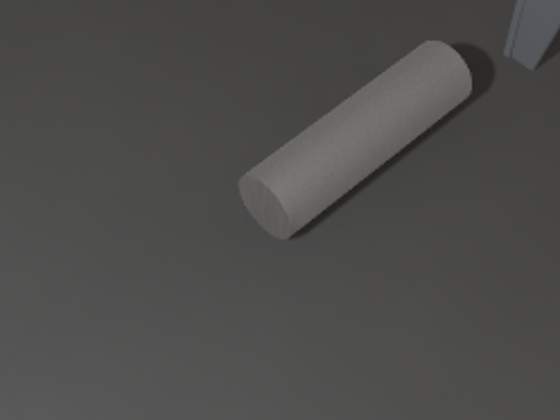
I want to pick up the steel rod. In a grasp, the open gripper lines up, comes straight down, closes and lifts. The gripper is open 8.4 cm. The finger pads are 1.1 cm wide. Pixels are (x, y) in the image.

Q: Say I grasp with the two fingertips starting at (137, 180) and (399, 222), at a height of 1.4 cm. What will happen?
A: It slips out as the fingers close.
